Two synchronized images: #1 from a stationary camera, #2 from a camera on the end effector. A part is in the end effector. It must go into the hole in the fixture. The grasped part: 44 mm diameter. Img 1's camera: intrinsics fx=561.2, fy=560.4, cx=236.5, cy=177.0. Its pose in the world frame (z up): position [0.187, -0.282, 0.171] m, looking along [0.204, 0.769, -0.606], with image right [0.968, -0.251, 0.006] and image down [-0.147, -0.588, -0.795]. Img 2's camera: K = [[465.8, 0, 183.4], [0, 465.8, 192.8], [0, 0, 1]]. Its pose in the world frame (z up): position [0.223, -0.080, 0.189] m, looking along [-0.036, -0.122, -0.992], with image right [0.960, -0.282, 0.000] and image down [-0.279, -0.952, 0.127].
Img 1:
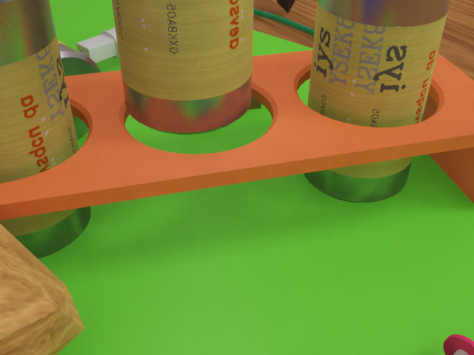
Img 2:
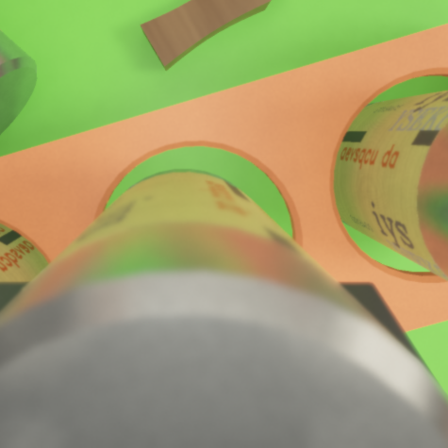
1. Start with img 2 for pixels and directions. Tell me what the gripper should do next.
Move the part 3.4 mm right. Then push it straight in.

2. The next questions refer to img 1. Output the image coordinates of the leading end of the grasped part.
[189, 103]

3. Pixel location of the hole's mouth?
[198, 109]

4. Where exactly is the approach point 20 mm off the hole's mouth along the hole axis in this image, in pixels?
[196, 57]

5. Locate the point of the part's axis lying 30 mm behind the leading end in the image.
[184, 22]

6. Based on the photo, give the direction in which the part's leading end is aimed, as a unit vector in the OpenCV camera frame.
[-0.01, 0.80, 0.61]

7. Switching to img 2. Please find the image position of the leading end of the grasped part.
[183, 252]

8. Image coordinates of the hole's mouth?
[196, 247]

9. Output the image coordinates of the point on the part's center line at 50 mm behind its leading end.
[183, 334]

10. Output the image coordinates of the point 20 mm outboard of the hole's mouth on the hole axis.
[199, 269]

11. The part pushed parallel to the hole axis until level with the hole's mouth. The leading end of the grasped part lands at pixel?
[183, 249]

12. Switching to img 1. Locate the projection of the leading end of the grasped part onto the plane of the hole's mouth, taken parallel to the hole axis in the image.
[189, 109]
